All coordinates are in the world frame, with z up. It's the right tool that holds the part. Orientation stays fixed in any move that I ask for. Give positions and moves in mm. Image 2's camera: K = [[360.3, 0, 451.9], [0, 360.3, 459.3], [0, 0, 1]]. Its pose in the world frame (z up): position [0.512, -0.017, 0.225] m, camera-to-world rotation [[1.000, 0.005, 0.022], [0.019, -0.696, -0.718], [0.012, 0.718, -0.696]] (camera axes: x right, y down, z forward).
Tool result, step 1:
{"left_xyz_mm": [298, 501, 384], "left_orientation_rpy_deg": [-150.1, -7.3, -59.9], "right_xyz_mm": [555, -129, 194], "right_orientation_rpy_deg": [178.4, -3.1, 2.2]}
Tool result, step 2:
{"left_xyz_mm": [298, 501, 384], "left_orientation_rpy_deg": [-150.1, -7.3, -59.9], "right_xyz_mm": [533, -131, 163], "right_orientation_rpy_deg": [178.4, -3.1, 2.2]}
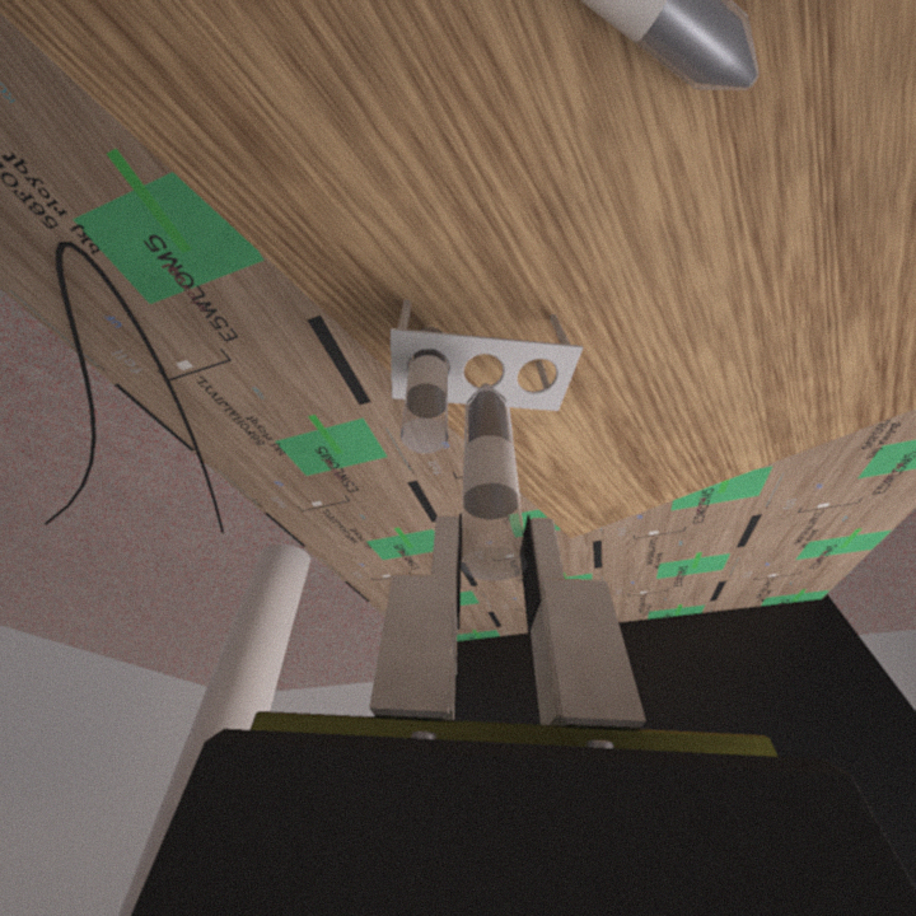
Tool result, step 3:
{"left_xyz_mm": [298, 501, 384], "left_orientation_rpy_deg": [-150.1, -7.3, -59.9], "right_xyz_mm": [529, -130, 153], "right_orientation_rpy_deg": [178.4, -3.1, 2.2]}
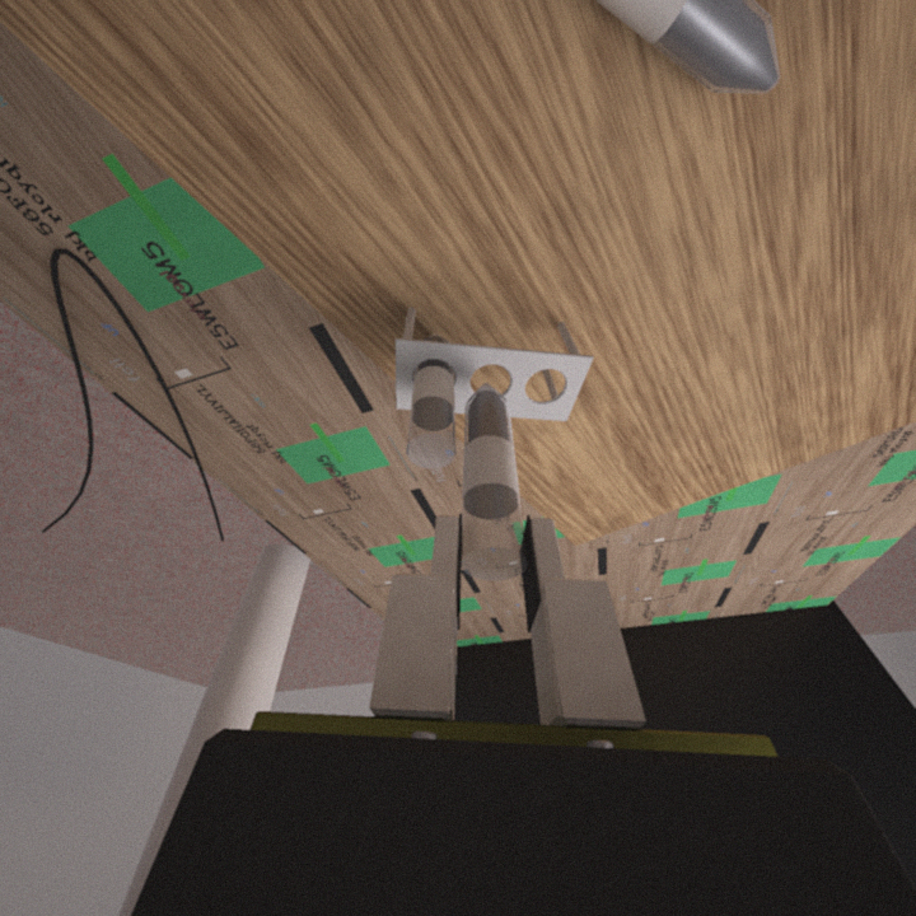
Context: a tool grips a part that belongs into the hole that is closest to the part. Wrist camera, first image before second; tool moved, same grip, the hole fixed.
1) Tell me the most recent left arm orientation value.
[-150.1, -7.3, -59.9]
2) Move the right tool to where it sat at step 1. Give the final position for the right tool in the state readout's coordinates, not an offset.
[555, -129, 194]
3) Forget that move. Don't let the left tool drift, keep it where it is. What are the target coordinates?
[298, 501, 384]
